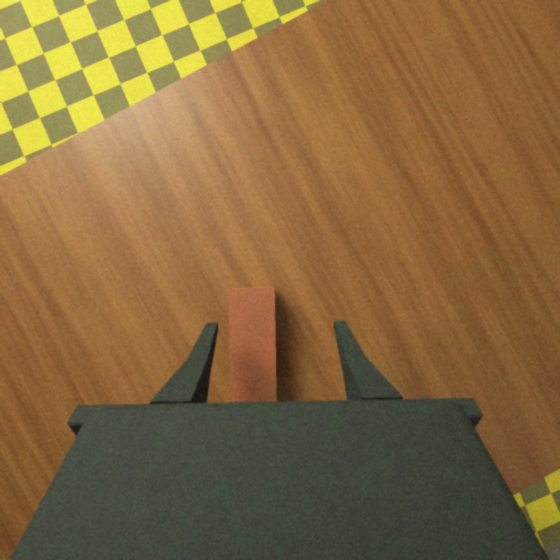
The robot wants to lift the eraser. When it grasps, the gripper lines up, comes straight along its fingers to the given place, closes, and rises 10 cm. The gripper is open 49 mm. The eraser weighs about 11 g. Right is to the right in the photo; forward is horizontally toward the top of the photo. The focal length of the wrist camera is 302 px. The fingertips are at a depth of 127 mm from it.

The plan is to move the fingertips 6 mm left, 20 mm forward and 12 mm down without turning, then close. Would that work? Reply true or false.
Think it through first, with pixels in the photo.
Open fingertips: (210, 277) and (317, 276)
Their height above the table: 13 mm
Way in: clear.
Between the pads: nothing. They close 3 mm to the side of it.
Answer: false
